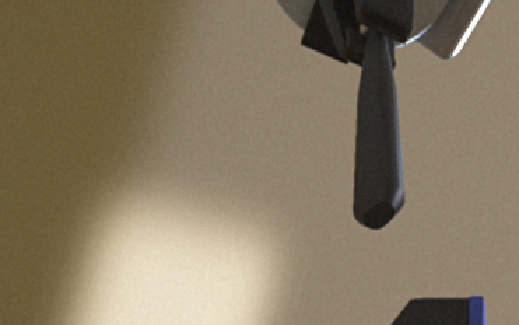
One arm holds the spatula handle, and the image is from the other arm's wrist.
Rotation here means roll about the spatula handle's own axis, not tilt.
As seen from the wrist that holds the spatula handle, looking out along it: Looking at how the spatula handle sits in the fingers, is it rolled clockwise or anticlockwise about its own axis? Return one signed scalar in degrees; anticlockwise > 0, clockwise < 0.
21
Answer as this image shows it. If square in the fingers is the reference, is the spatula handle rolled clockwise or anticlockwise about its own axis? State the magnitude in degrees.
clockwise, 21 degrees
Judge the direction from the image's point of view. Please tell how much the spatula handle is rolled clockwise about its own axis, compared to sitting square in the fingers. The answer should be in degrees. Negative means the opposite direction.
21
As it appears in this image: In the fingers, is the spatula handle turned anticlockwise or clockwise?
clockwise
